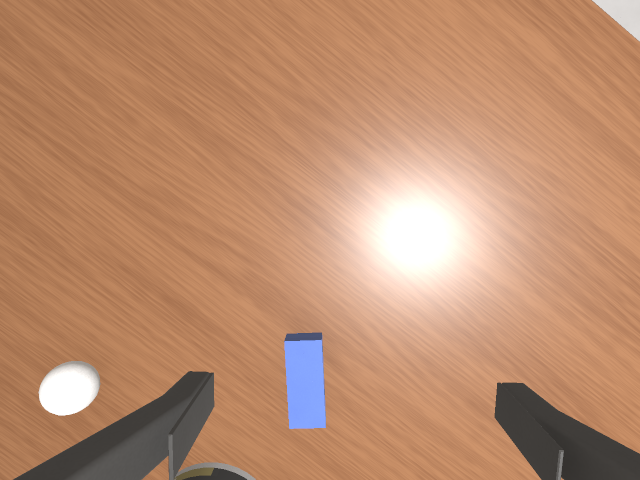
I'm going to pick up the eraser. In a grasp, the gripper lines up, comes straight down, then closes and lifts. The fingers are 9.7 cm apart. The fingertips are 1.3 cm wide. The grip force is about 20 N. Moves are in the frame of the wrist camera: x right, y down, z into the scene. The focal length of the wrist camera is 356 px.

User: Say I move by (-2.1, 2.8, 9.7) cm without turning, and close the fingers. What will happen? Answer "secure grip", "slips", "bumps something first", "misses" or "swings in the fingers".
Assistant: misses
